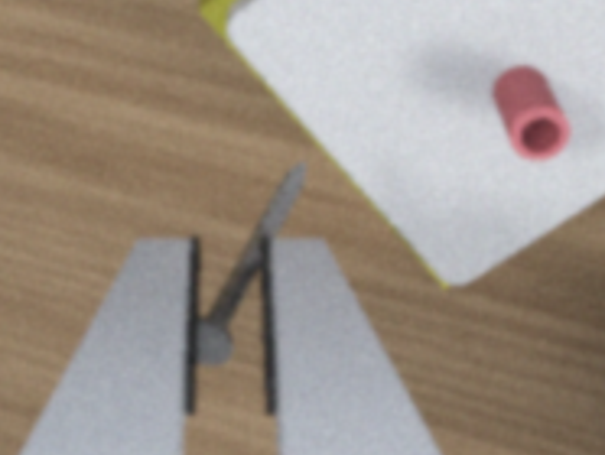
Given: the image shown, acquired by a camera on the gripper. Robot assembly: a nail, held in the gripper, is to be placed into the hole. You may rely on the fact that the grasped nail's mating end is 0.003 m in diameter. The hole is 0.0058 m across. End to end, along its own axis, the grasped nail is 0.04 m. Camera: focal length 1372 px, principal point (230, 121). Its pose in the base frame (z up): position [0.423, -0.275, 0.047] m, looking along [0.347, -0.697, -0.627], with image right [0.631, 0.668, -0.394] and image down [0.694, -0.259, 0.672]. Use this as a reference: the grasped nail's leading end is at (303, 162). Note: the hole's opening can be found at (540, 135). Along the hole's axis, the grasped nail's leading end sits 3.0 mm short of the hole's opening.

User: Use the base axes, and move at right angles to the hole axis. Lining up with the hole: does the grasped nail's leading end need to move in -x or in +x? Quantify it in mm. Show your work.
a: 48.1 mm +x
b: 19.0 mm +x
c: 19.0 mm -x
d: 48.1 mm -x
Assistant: Move right ≈ 32.7 mm, along [0.38, 0.80, -0.47]
Move away from the camera ≈ 7.1 mm, along [0.92, -0.33, 0.19]
x: 32.7 × 0.38 + 7.1 × 0.92 = 19.0 mm
=> b

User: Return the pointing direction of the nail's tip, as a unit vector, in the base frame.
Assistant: [0.13, -0.20, -0.97]

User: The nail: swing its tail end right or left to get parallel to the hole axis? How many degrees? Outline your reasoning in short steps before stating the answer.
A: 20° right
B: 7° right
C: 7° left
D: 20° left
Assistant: Tip at (303, 162)
30 mm back along its center line: (232, 292)
If it were straight, that would be at (315, 280)
The difference has a component of 84.7 px left
At about 8.21 px/mm, that's 84.7 / 8.21 = 10.3 mm
Its tail end leans asin(10.3 / 30) = 20° that way, so its tip points right
=> A

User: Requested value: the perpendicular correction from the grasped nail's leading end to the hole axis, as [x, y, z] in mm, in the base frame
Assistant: [19.0, 23.7, -14.0]

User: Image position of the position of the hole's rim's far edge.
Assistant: (544, 153)

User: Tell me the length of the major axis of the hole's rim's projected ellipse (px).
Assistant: 42 px

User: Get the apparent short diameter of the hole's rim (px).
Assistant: 36 px

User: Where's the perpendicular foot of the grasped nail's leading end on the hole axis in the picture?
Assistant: (544, 145)

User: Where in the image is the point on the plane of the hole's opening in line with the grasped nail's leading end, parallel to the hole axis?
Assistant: (302, 152)
